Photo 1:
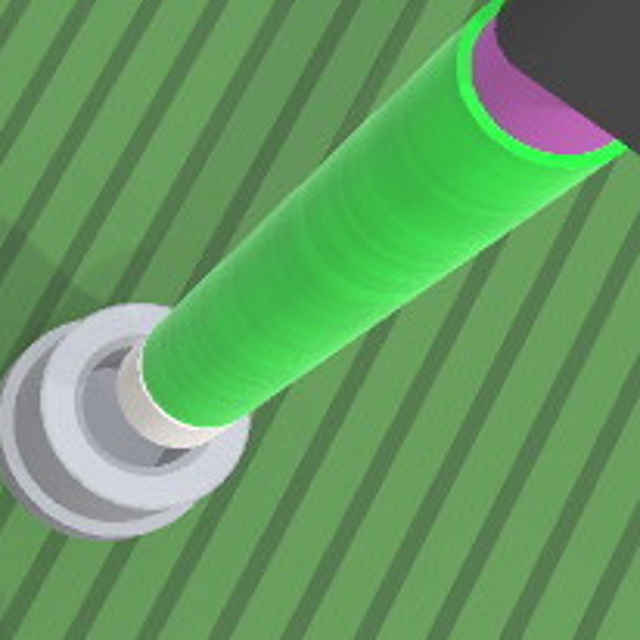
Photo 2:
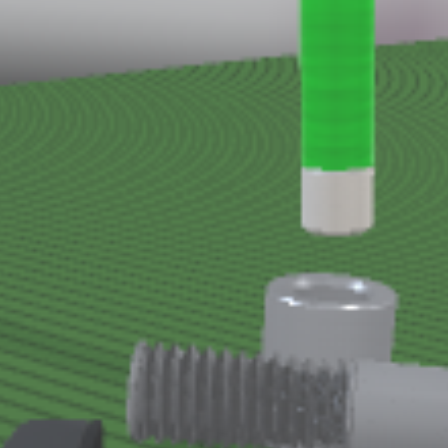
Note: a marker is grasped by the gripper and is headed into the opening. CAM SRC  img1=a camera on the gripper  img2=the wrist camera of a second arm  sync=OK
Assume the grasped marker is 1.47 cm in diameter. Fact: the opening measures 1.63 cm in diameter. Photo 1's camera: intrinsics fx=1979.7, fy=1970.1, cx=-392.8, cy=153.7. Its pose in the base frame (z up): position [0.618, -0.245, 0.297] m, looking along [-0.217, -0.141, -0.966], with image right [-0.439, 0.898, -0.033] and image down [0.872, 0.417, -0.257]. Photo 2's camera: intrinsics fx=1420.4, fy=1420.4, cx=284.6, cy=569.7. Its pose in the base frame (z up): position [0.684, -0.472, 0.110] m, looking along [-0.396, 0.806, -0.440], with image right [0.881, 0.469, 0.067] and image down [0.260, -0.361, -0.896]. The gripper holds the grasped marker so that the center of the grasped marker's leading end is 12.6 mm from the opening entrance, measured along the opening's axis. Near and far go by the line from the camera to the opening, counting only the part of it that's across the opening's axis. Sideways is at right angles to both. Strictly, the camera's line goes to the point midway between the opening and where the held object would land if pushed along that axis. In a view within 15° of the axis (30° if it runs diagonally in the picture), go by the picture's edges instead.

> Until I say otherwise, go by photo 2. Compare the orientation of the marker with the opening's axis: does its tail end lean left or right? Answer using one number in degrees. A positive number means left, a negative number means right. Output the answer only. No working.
5

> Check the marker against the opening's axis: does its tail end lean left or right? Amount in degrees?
Left, 5 degrees

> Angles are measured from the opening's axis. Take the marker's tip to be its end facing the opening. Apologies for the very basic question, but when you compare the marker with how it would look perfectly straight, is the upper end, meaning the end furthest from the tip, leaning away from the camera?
Yes

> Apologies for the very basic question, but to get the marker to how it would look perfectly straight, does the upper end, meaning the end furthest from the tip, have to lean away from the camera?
No

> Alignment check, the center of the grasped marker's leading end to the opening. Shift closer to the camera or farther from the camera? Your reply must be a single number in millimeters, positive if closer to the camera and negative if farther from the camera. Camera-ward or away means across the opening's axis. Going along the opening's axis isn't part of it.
0
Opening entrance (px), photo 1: x=146, y=404
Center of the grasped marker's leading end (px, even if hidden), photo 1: x=172, y=392
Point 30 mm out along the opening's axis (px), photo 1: x=204, y=370
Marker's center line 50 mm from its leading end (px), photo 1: x=303, y=284
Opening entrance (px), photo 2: x=331, y=289
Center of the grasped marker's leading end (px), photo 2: x=337, y=229
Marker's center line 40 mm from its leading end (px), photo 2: x=337, y=23
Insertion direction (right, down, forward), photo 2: [-0.07, 0.90, 0.44]
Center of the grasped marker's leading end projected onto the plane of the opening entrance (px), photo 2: x=332, y=289
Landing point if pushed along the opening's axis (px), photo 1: x=149, y=405
